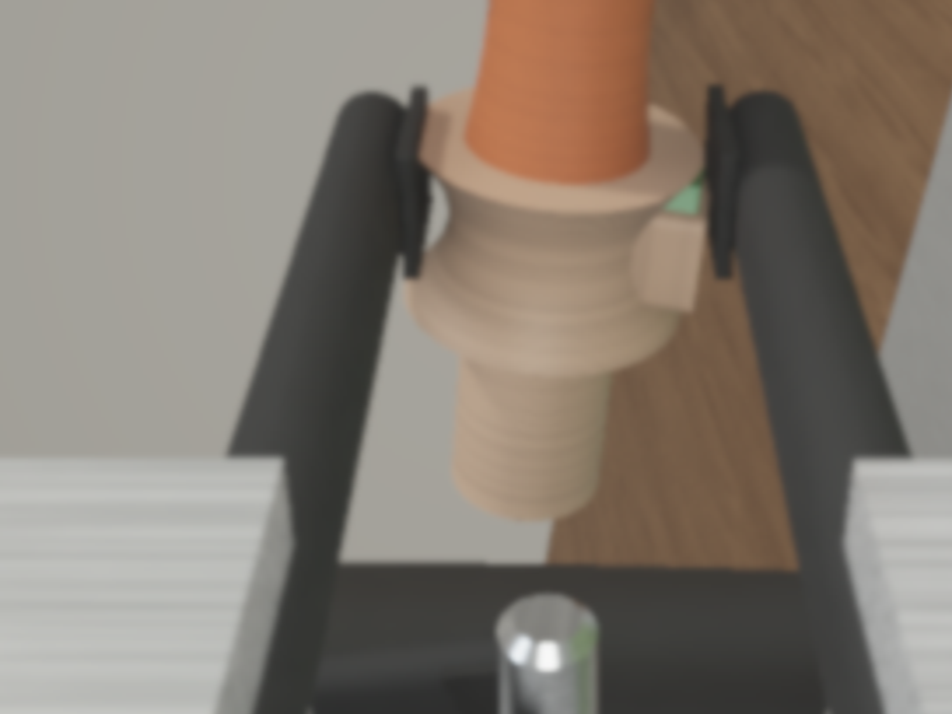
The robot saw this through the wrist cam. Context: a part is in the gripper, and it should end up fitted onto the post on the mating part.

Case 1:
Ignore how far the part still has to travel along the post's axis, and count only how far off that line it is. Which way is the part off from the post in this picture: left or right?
left
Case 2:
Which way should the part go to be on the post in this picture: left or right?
right
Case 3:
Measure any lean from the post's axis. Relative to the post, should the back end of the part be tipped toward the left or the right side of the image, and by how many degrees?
Toward the left side, 5.4 degrees
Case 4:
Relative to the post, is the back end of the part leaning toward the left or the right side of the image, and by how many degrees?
Toward the right side, 5.4 degrees
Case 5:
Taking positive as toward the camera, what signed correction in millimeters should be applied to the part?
+3.4 mm
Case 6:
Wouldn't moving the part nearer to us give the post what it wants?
Yes
